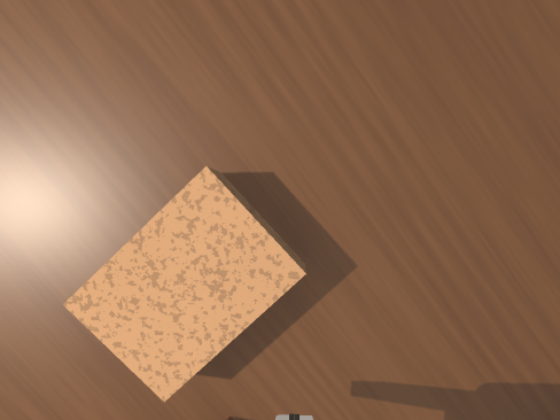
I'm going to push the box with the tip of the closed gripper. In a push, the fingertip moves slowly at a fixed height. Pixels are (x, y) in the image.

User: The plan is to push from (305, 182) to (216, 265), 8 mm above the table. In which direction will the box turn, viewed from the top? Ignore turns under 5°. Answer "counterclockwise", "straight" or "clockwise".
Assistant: straight
